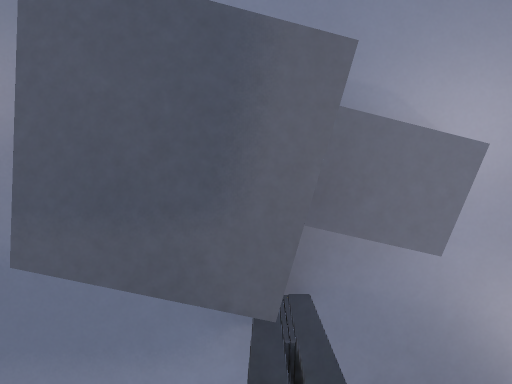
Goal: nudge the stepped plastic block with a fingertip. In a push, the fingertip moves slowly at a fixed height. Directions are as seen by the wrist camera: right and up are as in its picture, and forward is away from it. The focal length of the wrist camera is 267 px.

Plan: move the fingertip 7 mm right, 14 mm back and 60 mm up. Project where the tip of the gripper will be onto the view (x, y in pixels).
(306, 162)

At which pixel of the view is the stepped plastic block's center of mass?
(263, 158)

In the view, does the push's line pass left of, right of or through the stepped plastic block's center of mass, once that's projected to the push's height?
Right of it

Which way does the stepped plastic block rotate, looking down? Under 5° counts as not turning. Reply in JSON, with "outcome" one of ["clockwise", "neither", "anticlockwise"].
{"outcome": "anticlockwise"}

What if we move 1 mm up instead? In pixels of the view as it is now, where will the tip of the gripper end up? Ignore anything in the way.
(282, 315)

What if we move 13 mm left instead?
(248, 319)

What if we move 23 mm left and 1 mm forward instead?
(224, 318)

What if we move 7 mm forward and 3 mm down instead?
(280, 318)
